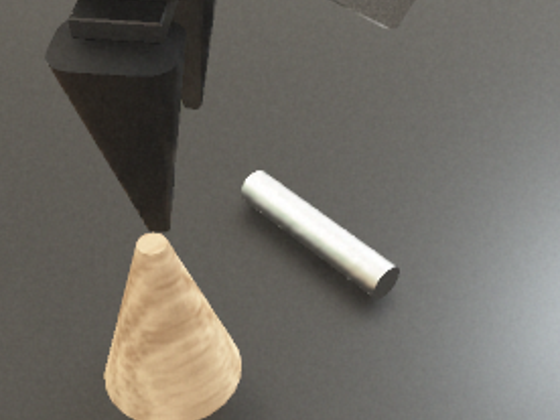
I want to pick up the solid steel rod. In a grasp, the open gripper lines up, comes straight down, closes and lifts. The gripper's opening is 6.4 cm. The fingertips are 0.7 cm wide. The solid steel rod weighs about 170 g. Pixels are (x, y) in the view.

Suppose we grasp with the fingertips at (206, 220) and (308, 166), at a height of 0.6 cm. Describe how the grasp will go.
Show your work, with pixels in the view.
Way in: clear.
The fingers overlap it by 1.1 cm from their tips.
Width at the pads: 1.7 cm
Once gripped, the pads press on it head-on.
Weight: about 170 g
Center of mass: (317, 232), 4.3 cm horizontally from the middle of where it's gripped
The pads can hold that.
Answer: It's held firmly, and lifts cleanly.
